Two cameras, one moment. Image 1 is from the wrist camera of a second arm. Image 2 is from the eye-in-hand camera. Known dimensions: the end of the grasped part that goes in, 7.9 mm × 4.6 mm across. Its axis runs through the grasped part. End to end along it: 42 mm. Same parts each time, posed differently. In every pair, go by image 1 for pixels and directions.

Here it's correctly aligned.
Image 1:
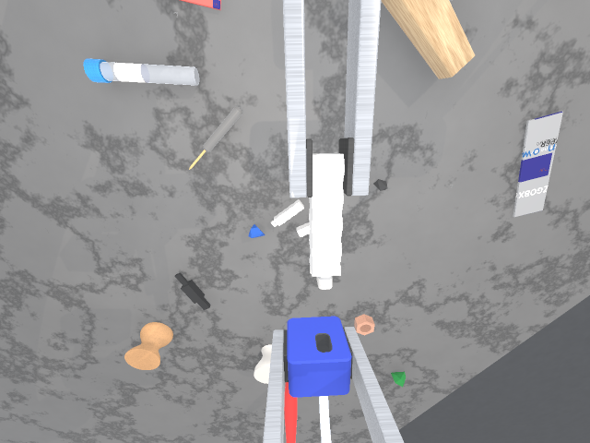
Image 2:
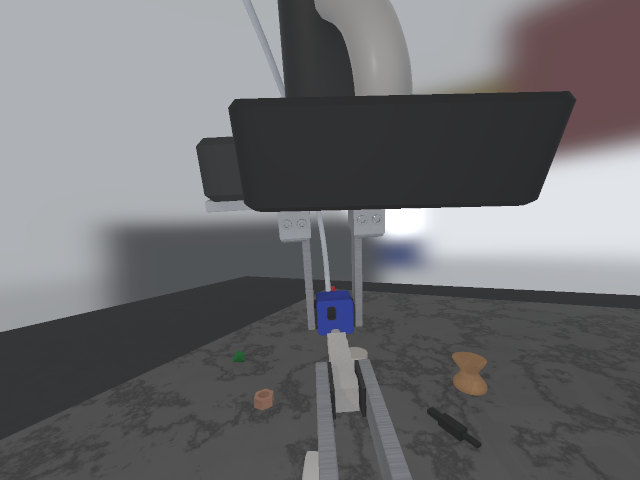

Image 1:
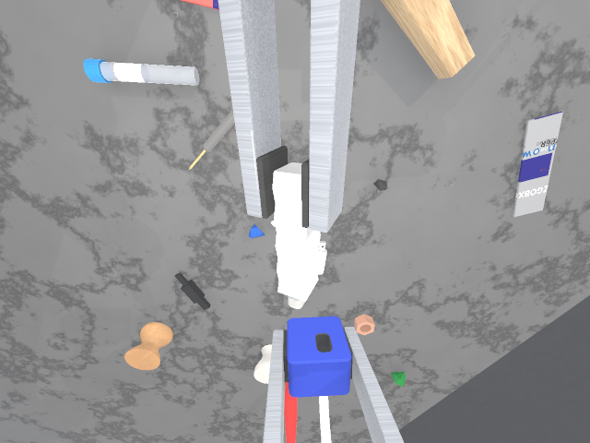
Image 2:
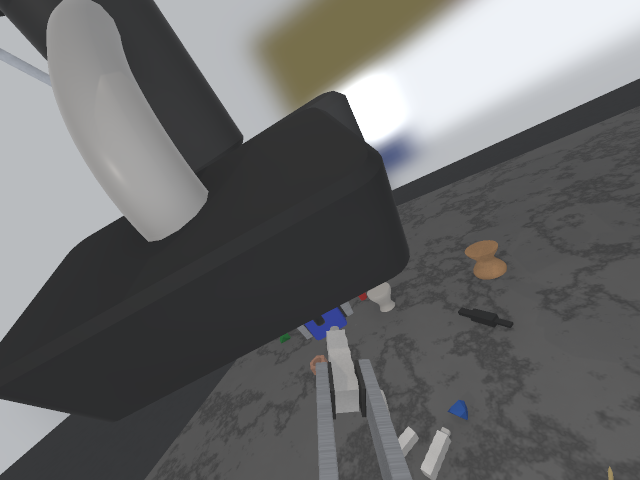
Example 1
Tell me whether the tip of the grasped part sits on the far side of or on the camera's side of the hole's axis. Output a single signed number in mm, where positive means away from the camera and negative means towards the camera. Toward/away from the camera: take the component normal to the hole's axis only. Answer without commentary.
-6.4

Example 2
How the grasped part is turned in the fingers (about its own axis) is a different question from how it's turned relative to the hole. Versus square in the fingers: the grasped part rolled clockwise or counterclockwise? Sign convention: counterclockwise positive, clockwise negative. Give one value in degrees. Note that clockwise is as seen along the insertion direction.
0

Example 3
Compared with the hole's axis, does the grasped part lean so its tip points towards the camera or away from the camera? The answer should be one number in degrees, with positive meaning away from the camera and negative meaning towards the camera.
9
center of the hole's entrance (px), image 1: (323, 342)
